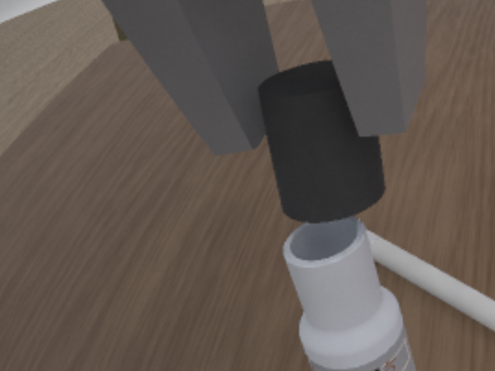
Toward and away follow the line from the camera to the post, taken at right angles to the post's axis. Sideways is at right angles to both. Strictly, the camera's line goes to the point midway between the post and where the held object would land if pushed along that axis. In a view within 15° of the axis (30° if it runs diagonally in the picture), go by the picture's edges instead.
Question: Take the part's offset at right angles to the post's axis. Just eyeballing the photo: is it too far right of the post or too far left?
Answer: It's too far right.
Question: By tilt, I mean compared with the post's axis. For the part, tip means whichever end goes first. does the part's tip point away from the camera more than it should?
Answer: no
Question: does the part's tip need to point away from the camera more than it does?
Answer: yes
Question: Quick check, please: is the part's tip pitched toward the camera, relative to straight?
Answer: Yes
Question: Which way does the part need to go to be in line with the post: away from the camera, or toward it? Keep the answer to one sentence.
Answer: It needs to go toward the camera.
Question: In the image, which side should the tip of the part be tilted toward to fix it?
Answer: Right
